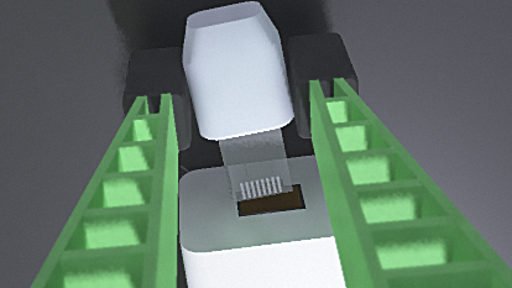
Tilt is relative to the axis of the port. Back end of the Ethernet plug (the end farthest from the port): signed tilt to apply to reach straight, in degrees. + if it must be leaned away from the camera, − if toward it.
-6°
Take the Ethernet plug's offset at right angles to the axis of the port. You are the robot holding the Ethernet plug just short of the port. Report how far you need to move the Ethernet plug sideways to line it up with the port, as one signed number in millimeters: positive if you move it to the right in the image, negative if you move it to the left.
+1.3 mm
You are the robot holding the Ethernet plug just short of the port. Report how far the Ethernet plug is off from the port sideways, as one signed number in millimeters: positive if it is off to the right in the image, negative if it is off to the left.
-1.3 mm
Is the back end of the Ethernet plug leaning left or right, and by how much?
Left, 6°
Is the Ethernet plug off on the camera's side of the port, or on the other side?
the camera's side
